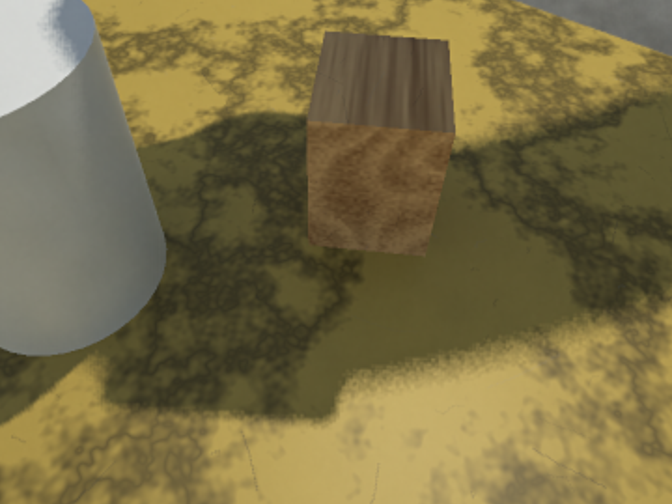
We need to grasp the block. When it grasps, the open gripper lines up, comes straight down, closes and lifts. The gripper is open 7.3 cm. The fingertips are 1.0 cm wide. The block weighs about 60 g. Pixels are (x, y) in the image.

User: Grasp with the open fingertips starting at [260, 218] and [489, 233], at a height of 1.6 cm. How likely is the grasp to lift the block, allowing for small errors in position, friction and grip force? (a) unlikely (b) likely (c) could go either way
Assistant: c
